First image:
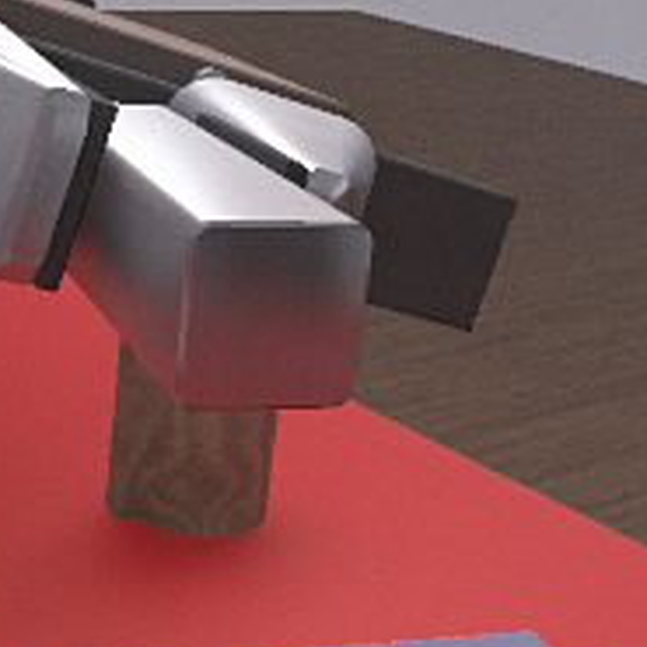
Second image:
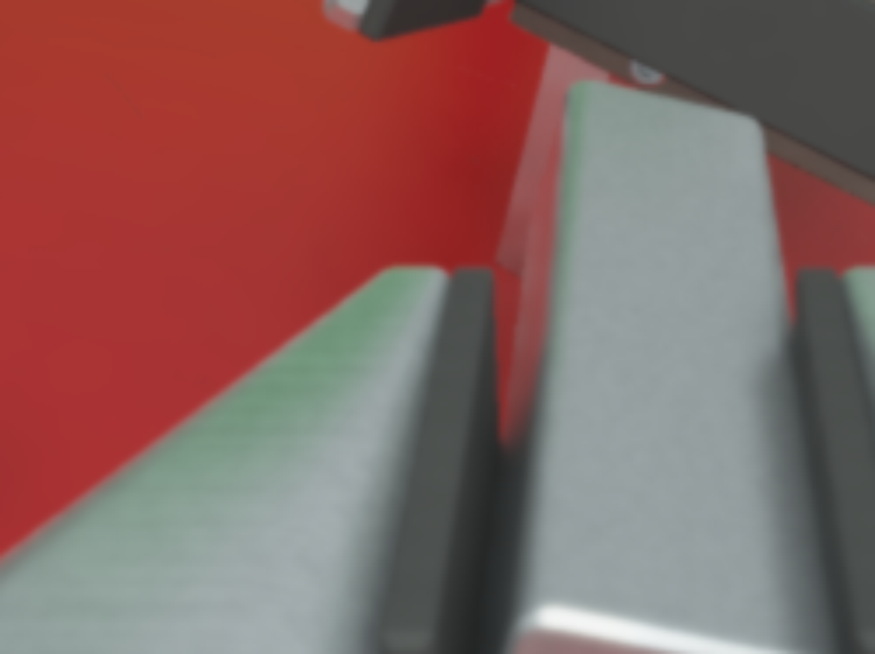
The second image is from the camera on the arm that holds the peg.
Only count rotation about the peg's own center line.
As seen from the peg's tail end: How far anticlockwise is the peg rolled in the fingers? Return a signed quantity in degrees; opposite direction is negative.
-15
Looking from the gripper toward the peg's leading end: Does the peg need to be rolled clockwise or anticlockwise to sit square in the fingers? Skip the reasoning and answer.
Anticlockwise
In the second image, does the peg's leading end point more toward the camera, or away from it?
Away
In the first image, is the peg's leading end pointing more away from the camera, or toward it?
Toward
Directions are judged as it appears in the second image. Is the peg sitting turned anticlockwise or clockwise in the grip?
Clockwise
